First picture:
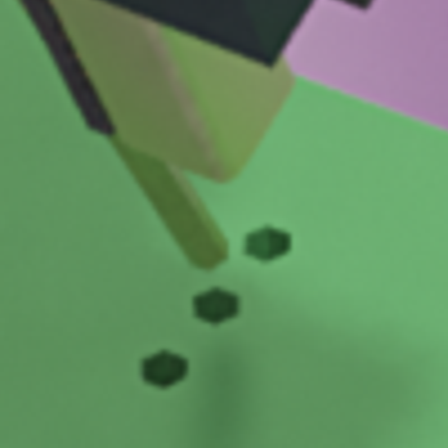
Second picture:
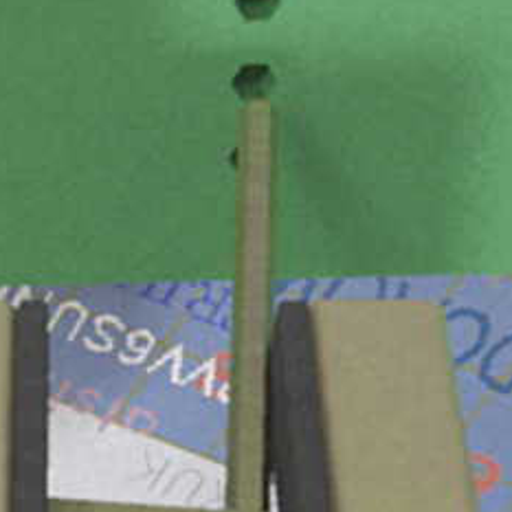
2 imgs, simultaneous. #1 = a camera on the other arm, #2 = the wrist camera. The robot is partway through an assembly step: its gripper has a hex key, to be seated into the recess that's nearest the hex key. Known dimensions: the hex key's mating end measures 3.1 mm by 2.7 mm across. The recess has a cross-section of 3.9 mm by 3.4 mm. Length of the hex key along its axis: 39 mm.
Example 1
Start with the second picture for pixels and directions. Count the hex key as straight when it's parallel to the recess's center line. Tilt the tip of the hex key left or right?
Left
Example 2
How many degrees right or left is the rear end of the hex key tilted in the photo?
10° left.
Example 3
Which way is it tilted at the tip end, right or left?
right
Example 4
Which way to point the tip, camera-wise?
Away from the camera.
